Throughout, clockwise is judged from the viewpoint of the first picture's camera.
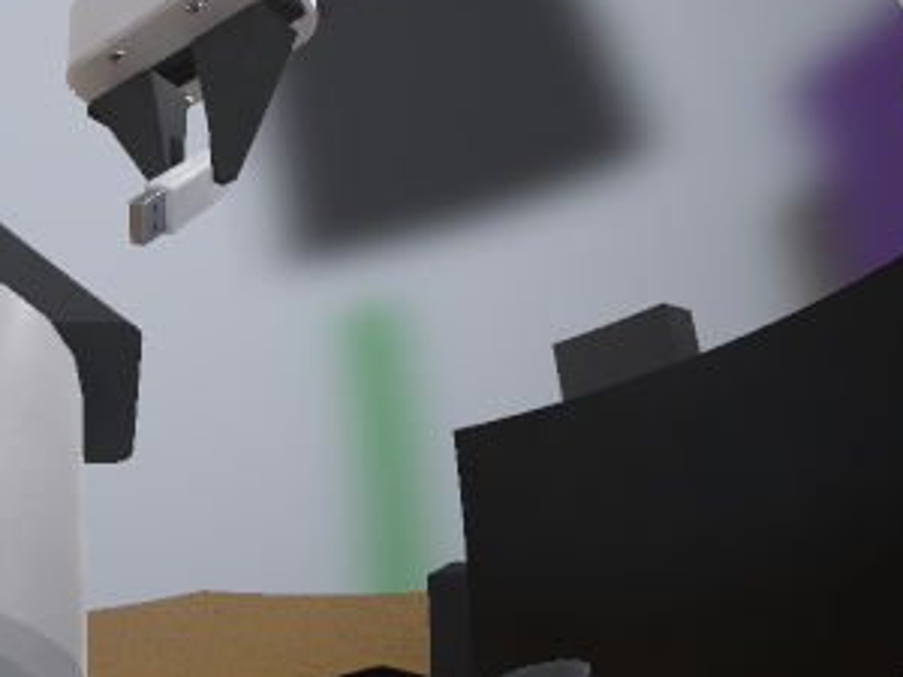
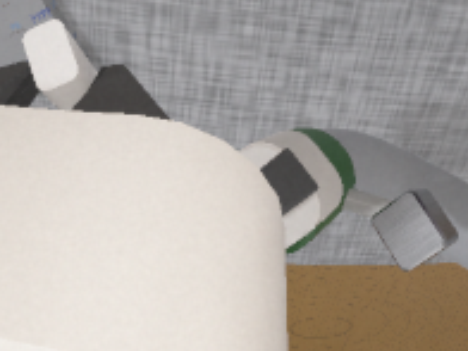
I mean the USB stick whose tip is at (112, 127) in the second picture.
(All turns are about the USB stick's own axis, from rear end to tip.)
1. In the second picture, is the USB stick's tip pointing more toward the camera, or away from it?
Away

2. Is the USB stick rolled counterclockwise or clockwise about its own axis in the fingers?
Clockwise
